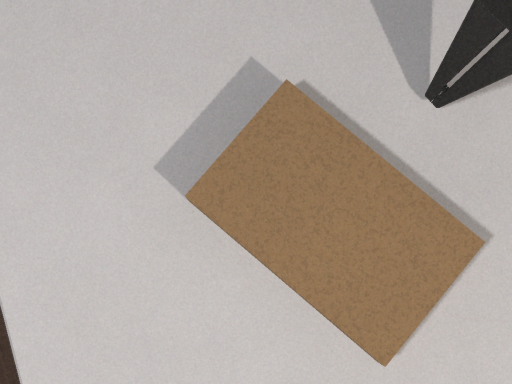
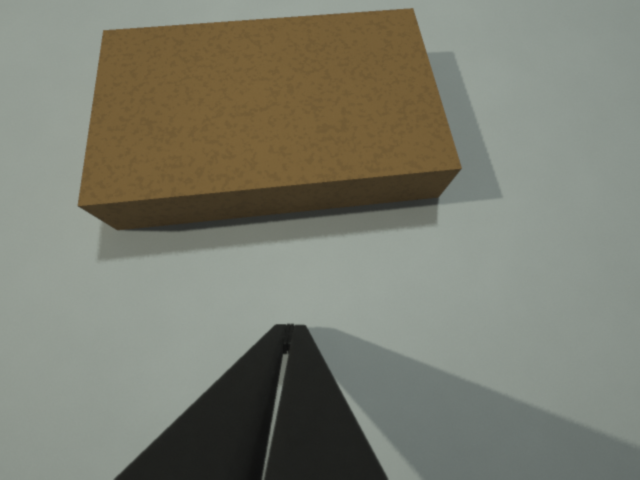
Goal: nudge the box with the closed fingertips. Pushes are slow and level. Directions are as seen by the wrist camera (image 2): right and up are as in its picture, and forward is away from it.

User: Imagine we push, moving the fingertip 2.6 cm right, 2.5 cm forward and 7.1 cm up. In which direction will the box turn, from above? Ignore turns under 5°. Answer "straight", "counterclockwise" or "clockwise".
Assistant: counterclockwise

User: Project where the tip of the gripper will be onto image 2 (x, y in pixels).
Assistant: [351, 161]

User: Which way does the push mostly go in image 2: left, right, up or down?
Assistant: up

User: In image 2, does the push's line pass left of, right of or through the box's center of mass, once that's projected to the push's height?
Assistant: Right of it
